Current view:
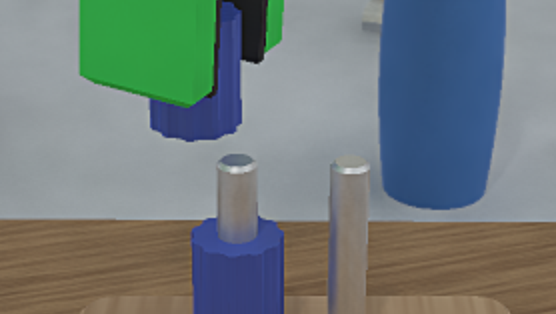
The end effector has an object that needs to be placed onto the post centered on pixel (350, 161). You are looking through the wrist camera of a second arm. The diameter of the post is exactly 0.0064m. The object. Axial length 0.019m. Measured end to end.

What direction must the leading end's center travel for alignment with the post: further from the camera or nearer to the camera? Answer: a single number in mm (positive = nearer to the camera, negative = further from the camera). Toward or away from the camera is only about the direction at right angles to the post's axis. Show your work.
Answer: Leading end at [195, 123], post at [350, 161]
Gap along the axis ≈ 0.2 mm
Pushed straight on, it lands at [195, 123]
Its miss has a component of 36.4 px further from the camera
Scale that way ≈ 2.55 px/mm
Offset = 36.4 / 2.55 = 14.3 mm
=> 14.3
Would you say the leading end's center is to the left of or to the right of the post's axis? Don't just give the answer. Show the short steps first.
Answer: Leading end at [195, 123], post at [350, 161]
Gap along the axis ≈ 0.2 mm
Pushed straight on, it lands at [195, 123]
Its miss has a component of 154.8 px to the left
Scale that way ≈ 6.24 px/mm
Offset = 154.8 / 6.24 = 24.8 mm
=> Left
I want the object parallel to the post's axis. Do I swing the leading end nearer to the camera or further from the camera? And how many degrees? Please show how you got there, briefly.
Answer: If it were straight, the object would be seen about 67° from end-on
It's seen about 67° from end-on
Its top leans 67 - 67 = 0°
=> 0°
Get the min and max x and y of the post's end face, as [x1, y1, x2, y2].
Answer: [334, 155, 366, 168]
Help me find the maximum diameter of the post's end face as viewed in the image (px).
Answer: 31 px
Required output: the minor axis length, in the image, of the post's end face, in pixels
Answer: 13 px
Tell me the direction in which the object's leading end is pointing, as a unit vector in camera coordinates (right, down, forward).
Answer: [-0.06, 0.90, 0.44]
